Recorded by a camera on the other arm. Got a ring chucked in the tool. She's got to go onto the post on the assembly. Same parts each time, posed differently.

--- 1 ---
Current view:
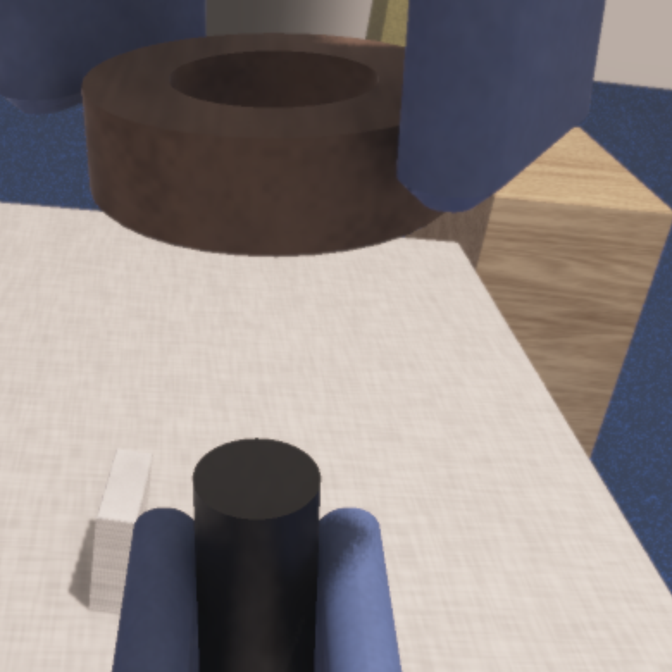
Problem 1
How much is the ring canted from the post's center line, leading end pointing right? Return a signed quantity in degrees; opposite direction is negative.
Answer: 0

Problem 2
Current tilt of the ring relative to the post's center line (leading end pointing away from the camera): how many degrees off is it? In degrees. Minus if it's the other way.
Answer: 0
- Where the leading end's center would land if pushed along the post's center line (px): (270, 484)
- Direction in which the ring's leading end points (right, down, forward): [0.01, 0.90, 0.44]

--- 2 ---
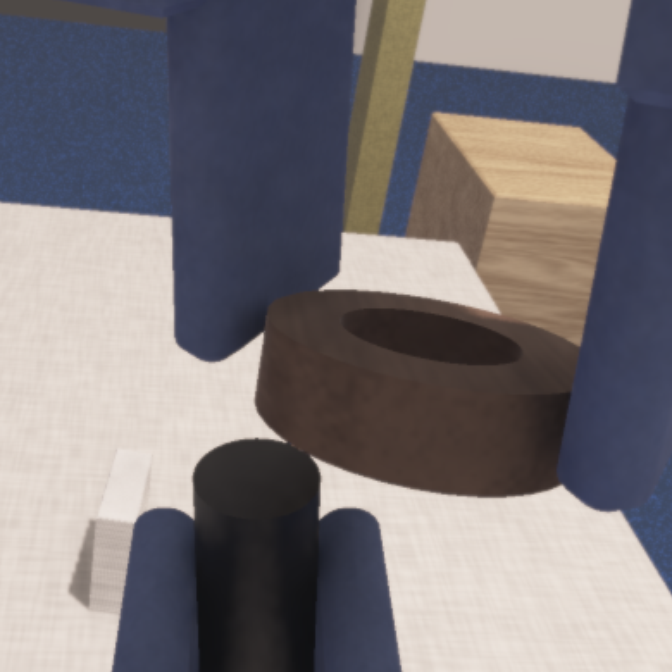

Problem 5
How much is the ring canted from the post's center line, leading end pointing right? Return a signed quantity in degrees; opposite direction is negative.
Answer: -7

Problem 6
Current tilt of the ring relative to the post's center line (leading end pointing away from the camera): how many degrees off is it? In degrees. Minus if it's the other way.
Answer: -15
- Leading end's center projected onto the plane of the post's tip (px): (408, 491)
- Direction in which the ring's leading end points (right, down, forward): [-0.14, 0.97, 0.22]

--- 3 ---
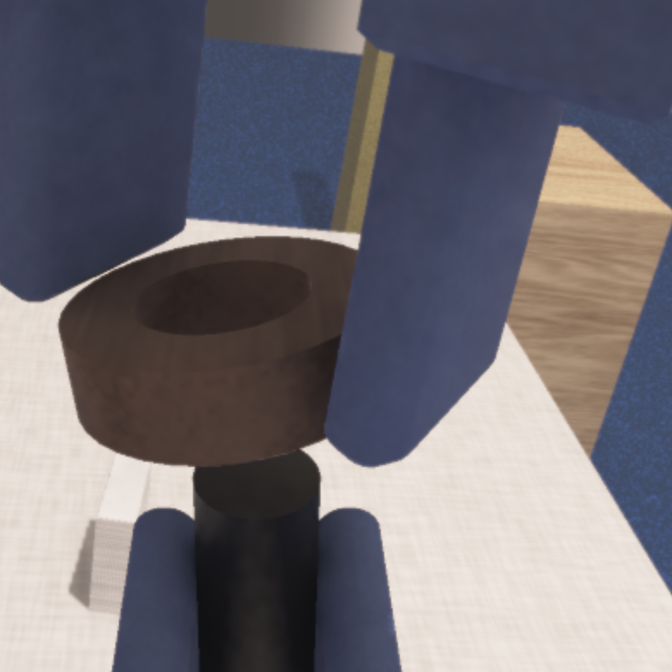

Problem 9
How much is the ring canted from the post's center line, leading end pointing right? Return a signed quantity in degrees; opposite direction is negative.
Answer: +7

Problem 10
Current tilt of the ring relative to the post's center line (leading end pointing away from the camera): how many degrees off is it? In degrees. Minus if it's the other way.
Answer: -5
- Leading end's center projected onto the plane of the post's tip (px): (235, 468)
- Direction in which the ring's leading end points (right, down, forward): [0.13, 0.92, 0.37]

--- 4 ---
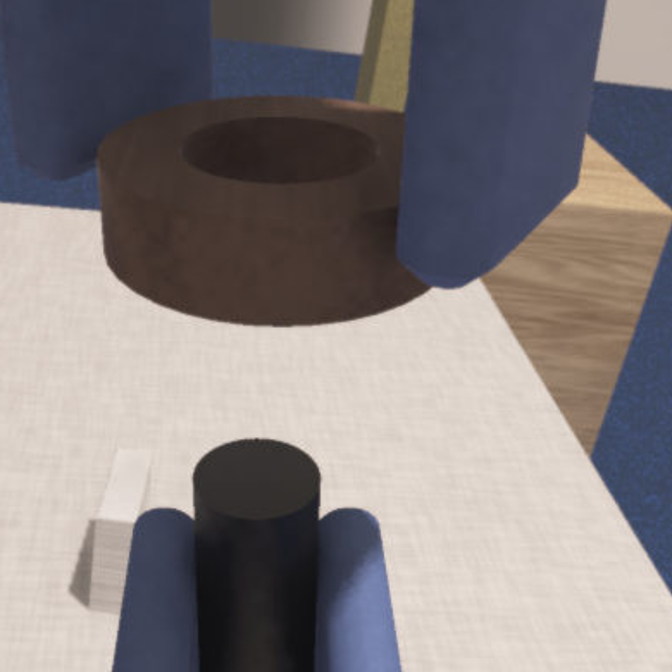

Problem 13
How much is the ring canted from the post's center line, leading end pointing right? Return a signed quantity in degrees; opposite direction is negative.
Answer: 0

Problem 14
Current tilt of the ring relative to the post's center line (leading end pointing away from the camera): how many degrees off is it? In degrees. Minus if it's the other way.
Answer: 0
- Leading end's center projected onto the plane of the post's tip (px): (275, 476)
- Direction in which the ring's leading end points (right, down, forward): [0.00, 0.90, 0.45]

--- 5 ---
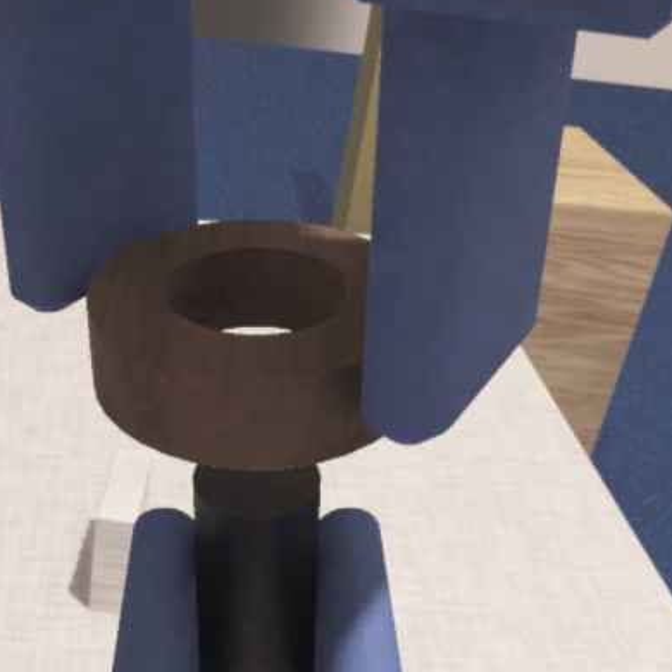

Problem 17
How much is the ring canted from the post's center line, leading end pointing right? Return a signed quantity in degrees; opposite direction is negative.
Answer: 0

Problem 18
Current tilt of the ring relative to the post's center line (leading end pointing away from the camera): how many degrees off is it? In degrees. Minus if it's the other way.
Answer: 0
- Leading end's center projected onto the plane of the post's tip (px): (256, 476)
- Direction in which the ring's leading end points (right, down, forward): [0.00, 0.89, 0.45]

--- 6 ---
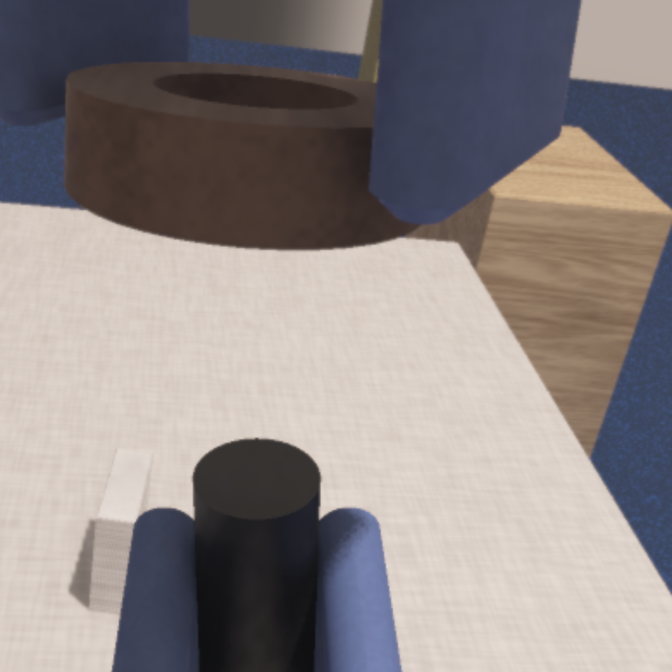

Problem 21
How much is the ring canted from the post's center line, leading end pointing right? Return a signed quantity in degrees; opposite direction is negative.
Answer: -5

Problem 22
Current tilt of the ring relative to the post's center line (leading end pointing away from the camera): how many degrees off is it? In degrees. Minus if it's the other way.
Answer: -8
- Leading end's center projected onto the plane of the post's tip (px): (248, 484)
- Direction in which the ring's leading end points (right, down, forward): [-0.08, 0.94, 0.32]

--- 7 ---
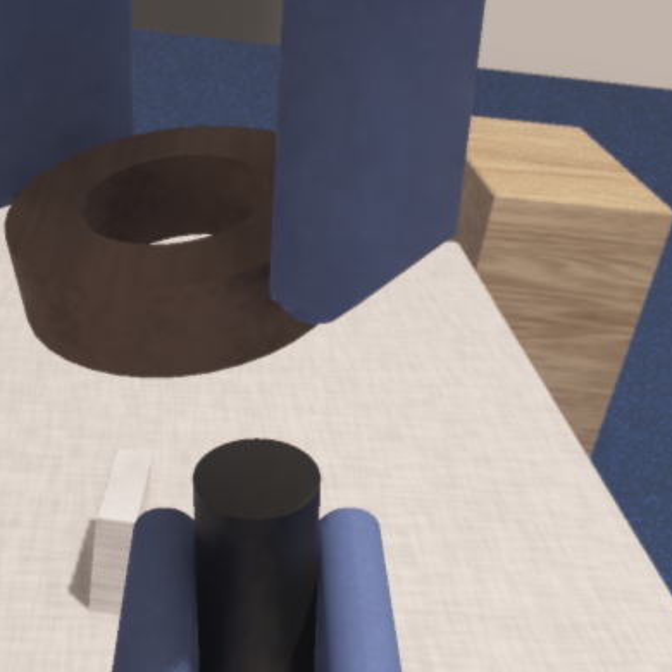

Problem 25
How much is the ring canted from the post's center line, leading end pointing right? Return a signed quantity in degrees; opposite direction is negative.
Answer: +6

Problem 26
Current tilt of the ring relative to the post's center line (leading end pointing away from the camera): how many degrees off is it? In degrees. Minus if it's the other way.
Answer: +5
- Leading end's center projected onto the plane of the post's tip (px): (193, 451)
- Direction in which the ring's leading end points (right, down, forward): [0.10, 0.84, 0.53]

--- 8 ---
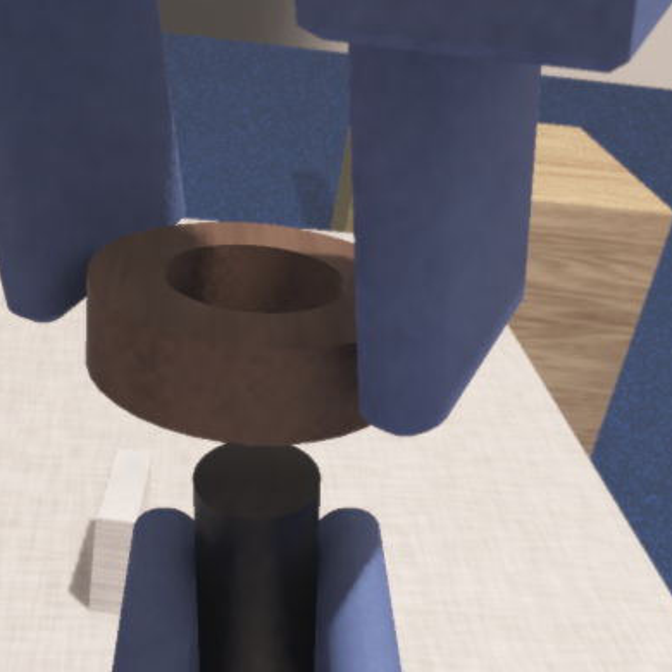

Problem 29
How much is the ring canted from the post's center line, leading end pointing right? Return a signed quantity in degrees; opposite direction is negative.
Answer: -5

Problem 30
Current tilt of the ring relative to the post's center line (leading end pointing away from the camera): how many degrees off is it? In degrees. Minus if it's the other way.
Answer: -5
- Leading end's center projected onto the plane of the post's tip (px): (247, 468)
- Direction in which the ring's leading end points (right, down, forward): [-0.08, 0.93, 0.36]
